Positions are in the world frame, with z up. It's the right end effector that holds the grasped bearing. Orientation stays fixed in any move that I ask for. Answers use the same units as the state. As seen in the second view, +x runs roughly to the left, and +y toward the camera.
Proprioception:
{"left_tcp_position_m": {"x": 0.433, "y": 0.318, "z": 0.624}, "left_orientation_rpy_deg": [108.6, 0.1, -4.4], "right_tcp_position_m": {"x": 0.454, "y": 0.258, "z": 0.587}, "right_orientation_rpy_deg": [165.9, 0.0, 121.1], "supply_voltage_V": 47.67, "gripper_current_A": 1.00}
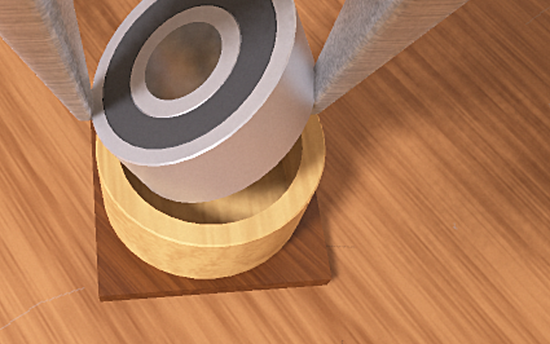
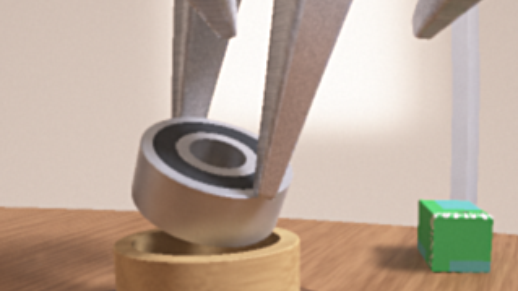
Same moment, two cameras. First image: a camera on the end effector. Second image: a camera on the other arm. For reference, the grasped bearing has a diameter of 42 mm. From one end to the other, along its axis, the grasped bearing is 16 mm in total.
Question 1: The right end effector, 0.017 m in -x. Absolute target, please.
{"x": 0.437, "y": 0.258, "z": 0.587}
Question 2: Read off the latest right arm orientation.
[165.9, 0.0, 121.1]
